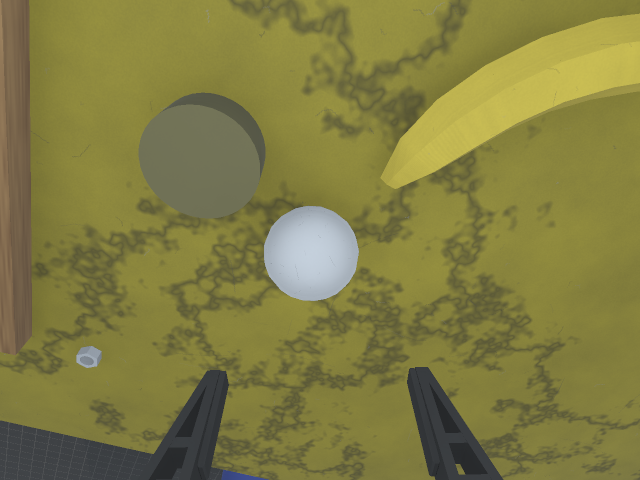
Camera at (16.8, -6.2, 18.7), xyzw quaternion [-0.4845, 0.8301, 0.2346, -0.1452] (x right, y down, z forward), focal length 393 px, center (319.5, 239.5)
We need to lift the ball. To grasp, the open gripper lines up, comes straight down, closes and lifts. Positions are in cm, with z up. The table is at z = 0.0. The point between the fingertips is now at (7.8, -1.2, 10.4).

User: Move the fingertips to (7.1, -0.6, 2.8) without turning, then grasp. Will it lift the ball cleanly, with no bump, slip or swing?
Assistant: Yes.

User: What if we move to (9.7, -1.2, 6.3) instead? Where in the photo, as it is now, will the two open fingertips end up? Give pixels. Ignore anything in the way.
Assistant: (217, 259) and (366, 258)

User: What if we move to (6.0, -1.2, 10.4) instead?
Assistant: (260, 408) and (428, 405)

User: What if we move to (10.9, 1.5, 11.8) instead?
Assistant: (69, 388) and (283, 385)

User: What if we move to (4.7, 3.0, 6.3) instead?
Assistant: (211, 373) and (332, 371)
